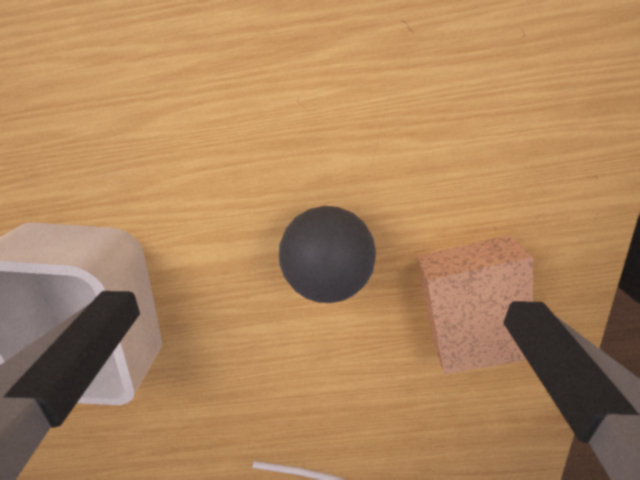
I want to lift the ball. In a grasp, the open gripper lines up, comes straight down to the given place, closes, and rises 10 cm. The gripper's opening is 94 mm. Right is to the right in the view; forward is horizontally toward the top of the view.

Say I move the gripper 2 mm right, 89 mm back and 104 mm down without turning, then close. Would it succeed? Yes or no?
No

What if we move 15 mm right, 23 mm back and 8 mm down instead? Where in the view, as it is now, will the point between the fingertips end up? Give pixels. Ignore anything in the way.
(371, 351)

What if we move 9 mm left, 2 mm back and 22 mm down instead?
(294, 266)

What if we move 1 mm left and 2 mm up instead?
(318, 312)
